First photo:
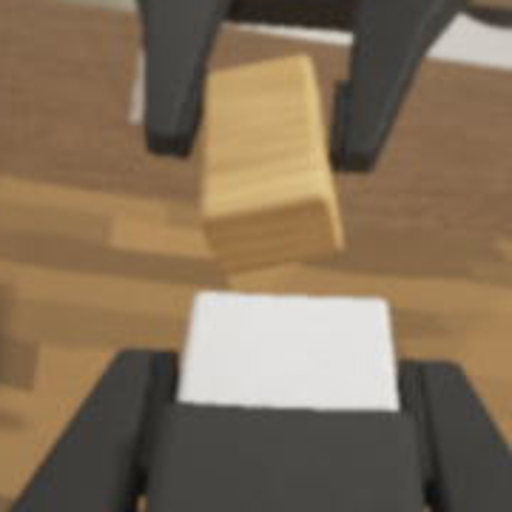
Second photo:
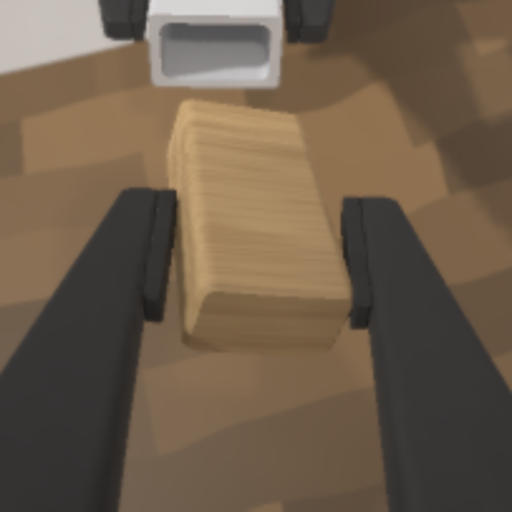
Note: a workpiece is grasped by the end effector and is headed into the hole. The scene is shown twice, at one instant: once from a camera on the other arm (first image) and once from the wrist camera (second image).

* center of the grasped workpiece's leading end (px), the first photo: (272, 239)
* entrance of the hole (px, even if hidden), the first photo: (289, 349)
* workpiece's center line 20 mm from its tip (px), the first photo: (266, 153)
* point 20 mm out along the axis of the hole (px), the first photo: (292, 257)
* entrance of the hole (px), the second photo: (215, 52)
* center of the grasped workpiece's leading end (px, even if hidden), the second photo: (233, 137)
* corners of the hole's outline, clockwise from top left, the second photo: (158, 22), (272, 24), (268, 80), (161, 78)
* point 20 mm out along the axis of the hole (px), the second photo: (214, 135)
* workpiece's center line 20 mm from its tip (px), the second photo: (249, 226)
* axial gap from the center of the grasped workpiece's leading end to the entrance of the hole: 21.9 mm
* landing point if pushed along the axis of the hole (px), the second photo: (231, 45)
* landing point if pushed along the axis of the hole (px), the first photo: (266, 338)
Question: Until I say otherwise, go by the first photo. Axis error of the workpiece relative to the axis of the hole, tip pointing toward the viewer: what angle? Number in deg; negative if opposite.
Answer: -9
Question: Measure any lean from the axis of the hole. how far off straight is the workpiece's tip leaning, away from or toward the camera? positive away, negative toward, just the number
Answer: +9°
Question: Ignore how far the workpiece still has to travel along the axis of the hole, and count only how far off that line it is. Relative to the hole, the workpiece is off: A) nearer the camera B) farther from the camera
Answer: A
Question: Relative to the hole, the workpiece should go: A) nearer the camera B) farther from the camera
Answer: B
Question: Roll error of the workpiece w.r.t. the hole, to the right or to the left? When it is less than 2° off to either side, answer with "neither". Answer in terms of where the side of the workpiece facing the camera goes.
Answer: left
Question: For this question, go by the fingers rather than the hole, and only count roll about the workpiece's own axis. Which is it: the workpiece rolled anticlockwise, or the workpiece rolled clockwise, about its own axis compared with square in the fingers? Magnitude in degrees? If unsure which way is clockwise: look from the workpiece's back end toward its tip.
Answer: 14° clockwise
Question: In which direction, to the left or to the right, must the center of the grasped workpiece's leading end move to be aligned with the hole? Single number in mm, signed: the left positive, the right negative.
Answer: -3.0
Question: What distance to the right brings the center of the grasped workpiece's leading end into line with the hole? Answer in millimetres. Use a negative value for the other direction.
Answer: 3.0
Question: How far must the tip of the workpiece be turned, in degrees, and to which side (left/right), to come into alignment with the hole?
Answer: 6 degrees, left
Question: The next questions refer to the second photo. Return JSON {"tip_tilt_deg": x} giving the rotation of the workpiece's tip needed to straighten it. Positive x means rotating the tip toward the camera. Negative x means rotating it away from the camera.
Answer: {"tip_tilt_deg": 9}
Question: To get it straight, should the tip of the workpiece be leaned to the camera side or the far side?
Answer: Lean it 9° to the camera side.
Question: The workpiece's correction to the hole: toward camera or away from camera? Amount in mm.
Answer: Away from camera, 1.7 mm.
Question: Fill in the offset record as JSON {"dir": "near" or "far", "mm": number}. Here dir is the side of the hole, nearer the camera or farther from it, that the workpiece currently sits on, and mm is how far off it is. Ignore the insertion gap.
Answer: {"dir": "near", "mm": 1.7}
